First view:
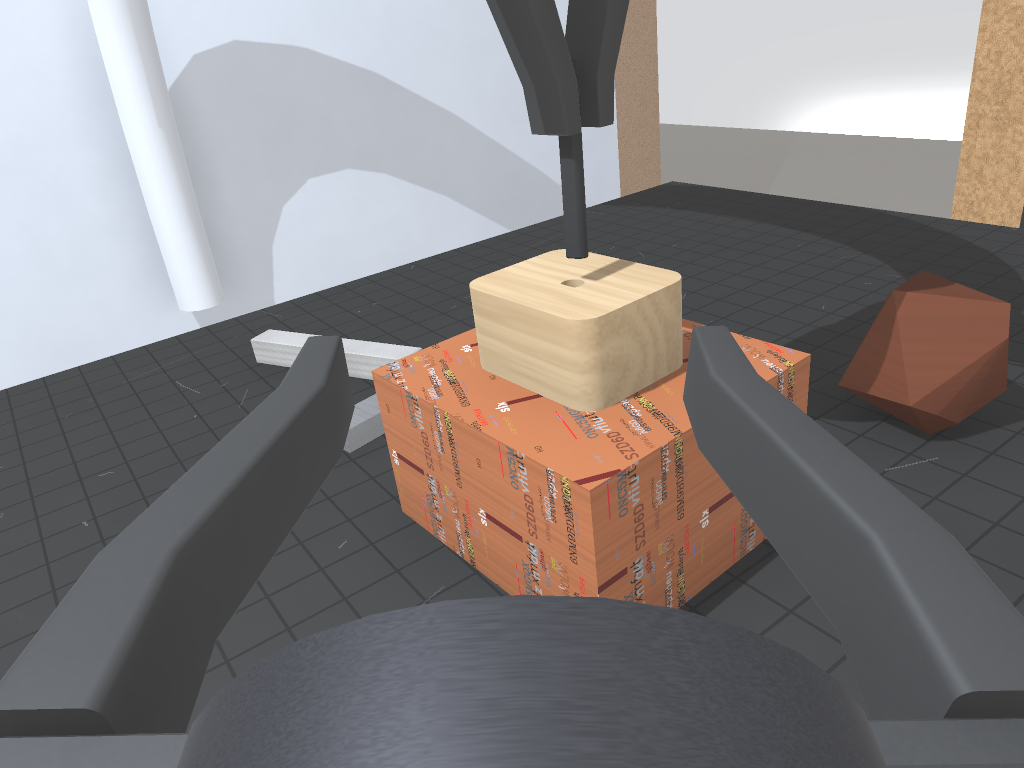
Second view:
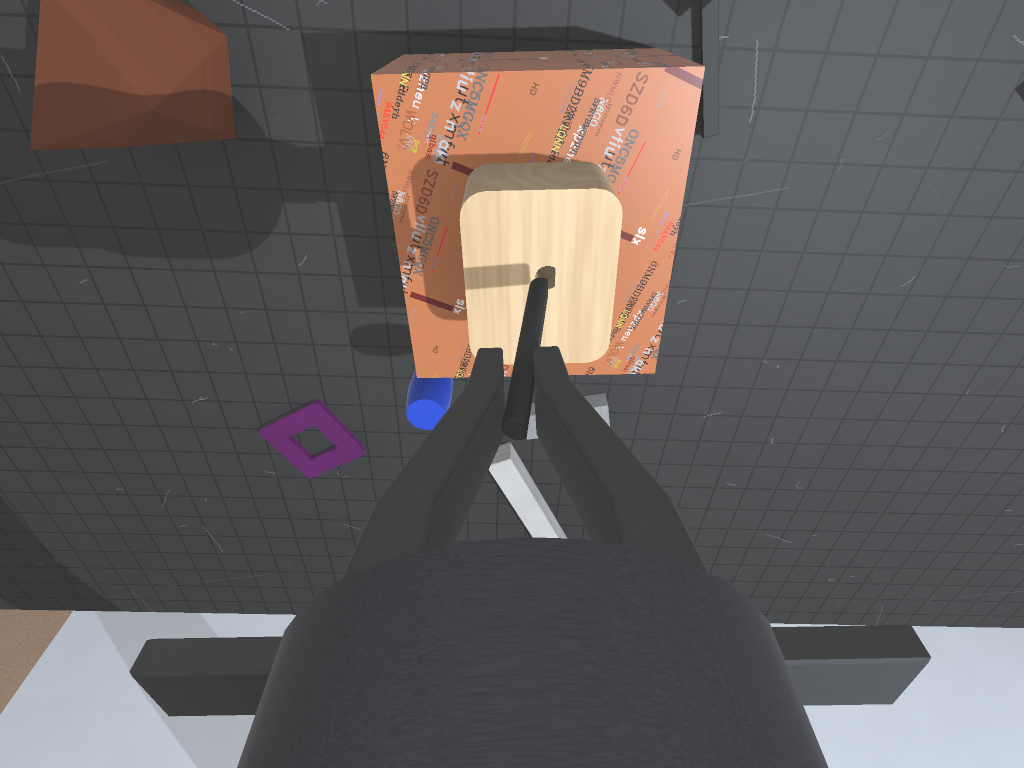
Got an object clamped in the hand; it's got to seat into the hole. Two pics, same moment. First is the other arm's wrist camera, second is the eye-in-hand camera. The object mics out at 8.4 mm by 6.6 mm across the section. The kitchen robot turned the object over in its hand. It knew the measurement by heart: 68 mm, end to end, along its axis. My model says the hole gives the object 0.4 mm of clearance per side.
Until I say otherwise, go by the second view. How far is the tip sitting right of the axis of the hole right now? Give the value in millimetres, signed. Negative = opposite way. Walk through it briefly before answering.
Tip at [541, 286], hole at [547, 277]
Gap along the axis ≈ 9.3 mm
Pushed straight in, it lands at [540, 275]
Its miss has a component of 7.1 px left
Scale that way ≈ 2.76 px/mm
Offset = 7.1 / 2.76 = 2.6 mm
So: -2.6
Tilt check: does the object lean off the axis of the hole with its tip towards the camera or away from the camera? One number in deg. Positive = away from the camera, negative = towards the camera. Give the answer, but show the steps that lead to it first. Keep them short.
Tip at [541, 286]
50 mm back along its center line: [524, 384]
If it were straight, that would be at [550, 367]
The difference has a component of 15.6 px away from the camera
At about 2.93 px/mm, that's 15.6 / 2.93 = 5.3 mm
Its rear end leans asin(5.3 / 50) = 6° that way, so its tip points towards the camera
So: -6
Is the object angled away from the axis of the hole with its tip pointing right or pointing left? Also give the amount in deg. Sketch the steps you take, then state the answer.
Tip at [541, 286]
50 mm back along its center line: [524, 384]
If it were straight, that would be at [550, 367]
The difference has a component of 27.6 px left
At about 3.59 px/mm, that's 27.6 / 3.59 = 7.7 mm
Its rear end leans asin(7.7 / 50) = 9° that way, so its tip points right
So: 9° right
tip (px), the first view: [577, 258]
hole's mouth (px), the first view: [572, 283]
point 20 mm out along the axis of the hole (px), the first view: [568, 231]
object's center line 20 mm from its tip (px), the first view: [574, 202]
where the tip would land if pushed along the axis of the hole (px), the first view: [579, 281]
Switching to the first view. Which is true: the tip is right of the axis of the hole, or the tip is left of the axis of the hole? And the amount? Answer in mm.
2.6 mm right
